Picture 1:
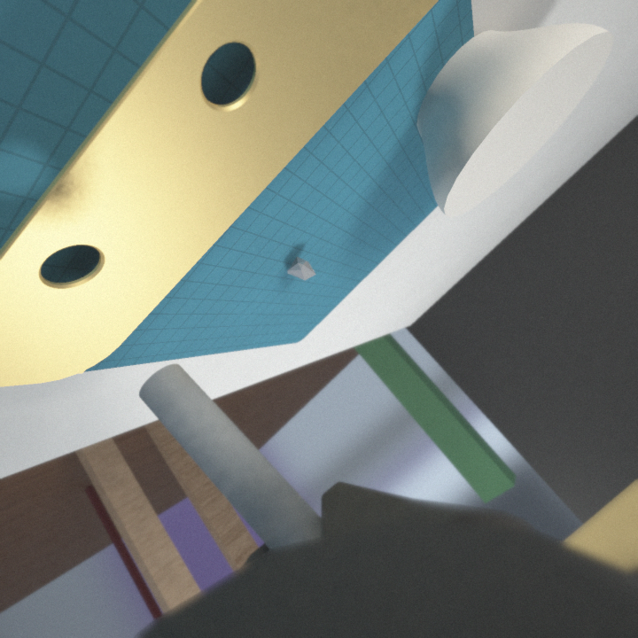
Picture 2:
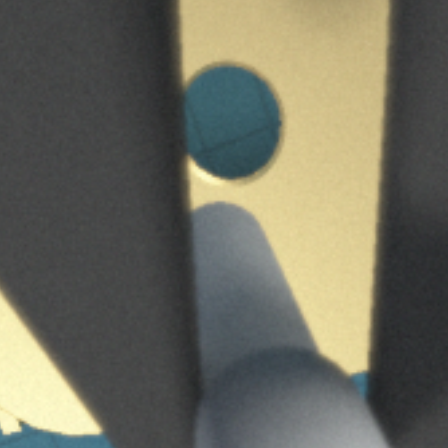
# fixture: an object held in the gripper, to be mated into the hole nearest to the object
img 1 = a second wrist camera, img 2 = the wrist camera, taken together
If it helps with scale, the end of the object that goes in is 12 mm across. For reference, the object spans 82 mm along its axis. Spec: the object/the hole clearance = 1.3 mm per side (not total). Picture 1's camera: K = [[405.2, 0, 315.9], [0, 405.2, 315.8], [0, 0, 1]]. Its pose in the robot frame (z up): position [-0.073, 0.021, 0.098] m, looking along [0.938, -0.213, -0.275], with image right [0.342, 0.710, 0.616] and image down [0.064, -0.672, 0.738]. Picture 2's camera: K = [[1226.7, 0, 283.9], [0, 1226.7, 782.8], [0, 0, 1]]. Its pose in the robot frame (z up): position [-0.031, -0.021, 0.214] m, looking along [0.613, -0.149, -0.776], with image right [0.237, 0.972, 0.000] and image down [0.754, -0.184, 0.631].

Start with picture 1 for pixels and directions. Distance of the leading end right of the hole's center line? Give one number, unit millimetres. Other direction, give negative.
2.6
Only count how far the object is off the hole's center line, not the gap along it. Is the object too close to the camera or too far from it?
Too far
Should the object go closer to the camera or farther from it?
Closer
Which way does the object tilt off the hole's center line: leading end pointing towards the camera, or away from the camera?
Away
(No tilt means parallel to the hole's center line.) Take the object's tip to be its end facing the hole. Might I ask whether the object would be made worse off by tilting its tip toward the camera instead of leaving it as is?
No
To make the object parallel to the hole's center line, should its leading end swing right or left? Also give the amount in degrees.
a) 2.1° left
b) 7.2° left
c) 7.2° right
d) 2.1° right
c
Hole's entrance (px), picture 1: [73, 267]
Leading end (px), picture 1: [160, 381]
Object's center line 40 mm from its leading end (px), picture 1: [269, 503]
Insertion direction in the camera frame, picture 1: [-0.62, -0.74, 0.27]
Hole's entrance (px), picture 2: [229, 125]
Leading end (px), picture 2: [219, 254]
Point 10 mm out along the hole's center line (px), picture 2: [226, 141]
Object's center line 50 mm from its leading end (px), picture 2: [274, 414]
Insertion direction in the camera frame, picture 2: [0.00, -0.63, 0.78]
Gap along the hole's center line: 37.4 mm
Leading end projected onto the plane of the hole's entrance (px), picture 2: [230, 178]
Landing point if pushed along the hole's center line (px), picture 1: [91, 275]
